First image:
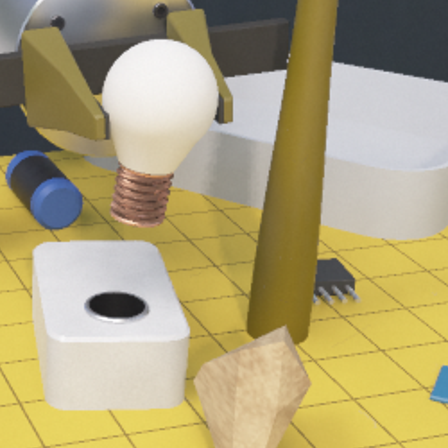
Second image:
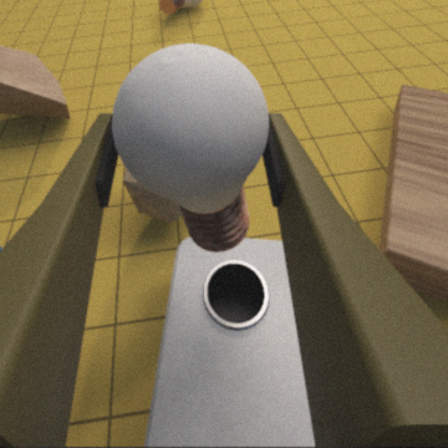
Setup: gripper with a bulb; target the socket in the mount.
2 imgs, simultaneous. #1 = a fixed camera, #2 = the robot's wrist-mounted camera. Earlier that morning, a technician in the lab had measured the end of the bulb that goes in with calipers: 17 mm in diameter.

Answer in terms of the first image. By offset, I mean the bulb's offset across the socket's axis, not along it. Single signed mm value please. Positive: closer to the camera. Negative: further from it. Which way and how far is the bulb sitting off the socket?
1.8

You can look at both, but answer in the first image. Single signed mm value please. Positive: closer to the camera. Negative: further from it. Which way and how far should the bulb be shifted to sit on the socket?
-1.8

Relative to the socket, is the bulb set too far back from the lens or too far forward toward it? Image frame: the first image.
Too far forward toward the lens, 1.8 mm.

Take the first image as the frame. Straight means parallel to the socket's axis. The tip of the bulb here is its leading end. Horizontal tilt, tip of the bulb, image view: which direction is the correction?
Right

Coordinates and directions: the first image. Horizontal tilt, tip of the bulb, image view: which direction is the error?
Left

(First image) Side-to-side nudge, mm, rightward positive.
-4.4 mm

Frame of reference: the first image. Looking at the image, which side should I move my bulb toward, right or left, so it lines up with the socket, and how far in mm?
Left, 4.4 mm

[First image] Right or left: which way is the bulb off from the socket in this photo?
It's off to the right.
